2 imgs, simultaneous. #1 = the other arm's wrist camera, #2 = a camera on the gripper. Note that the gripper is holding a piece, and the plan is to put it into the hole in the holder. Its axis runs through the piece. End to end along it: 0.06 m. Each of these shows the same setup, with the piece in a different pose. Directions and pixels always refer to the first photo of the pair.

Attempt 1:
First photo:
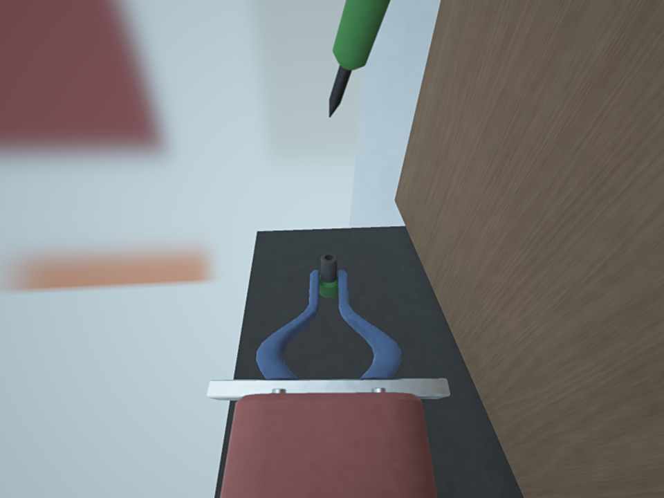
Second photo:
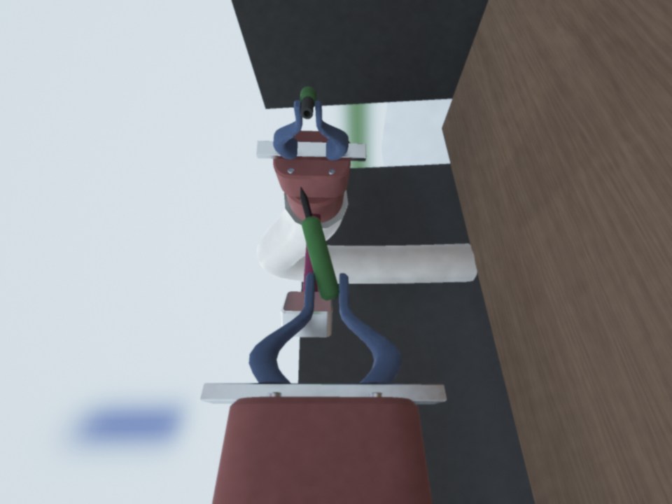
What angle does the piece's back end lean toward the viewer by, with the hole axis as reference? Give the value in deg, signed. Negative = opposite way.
24

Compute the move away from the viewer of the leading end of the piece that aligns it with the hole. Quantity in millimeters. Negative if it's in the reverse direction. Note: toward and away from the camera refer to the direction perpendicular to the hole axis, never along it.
2.6

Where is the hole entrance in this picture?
(328, 257)

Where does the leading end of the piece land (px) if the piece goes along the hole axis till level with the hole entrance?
(329, 260)

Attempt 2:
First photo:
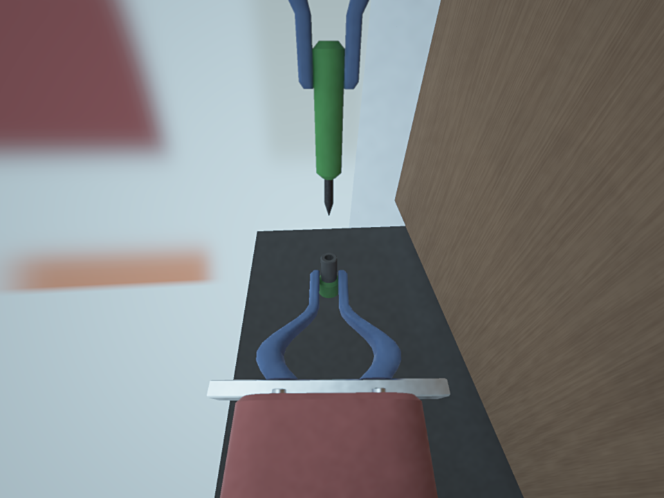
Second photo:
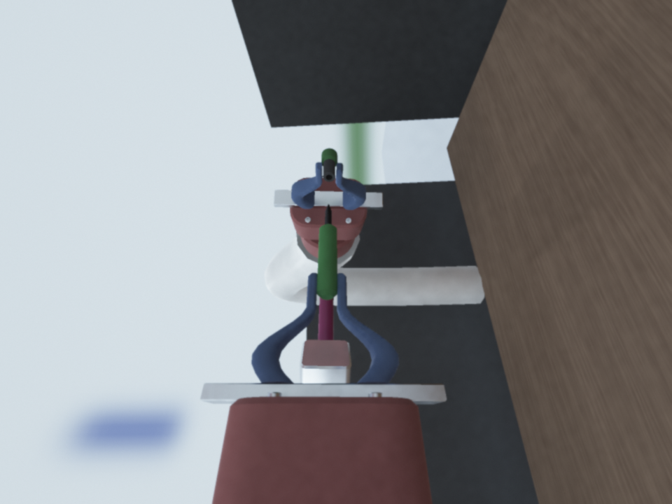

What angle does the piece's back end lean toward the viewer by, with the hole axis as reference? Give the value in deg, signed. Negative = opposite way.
0

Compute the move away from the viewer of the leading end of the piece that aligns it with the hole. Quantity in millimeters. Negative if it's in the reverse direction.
0.0

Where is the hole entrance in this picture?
(328, 257)

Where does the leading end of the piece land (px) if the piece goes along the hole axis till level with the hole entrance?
(328, 257)

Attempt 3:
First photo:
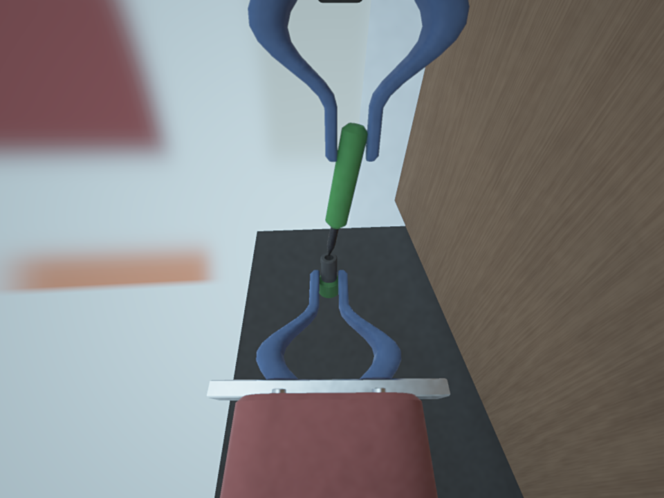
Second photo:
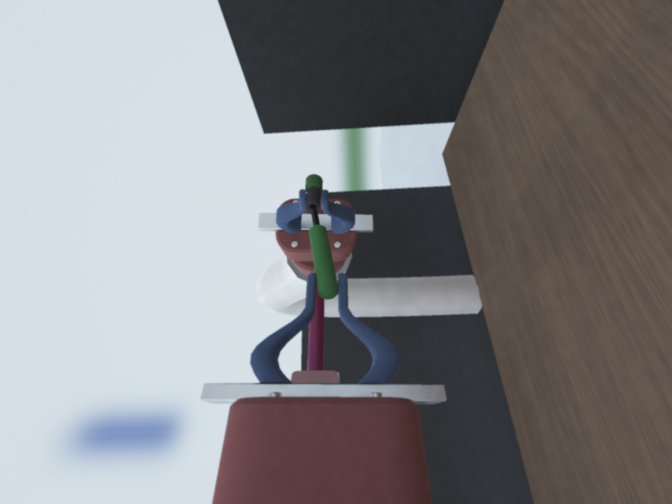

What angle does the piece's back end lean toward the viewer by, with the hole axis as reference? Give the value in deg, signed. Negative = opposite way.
-1

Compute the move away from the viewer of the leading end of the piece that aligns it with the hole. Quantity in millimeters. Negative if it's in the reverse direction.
-1.3

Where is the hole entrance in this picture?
(328, 257)

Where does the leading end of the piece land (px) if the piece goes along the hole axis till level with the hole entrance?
(328, 255)

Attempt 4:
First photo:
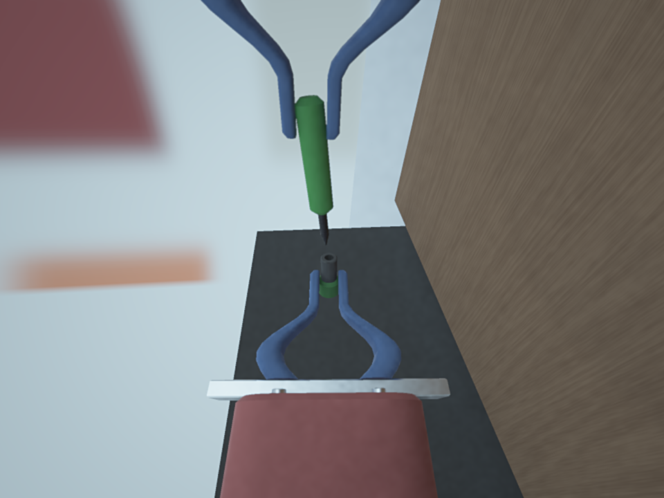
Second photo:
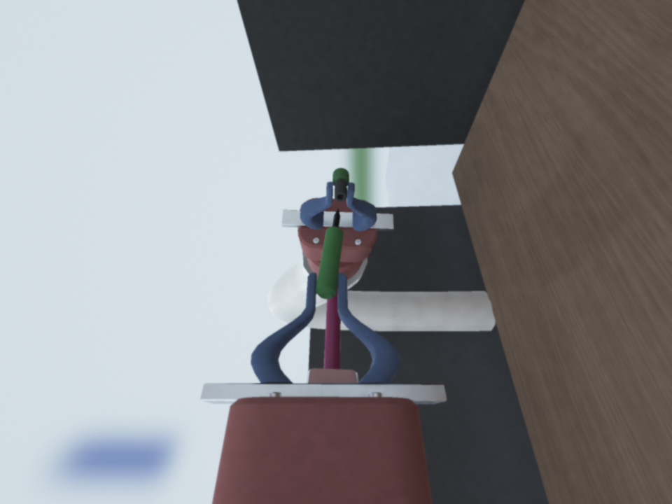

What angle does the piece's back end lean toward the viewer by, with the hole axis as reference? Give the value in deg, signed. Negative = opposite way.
0

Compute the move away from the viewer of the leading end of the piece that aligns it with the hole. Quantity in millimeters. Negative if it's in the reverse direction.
2.0

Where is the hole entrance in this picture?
(328, 257)

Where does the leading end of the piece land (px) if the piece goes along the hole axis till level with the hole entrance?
(326, 260)
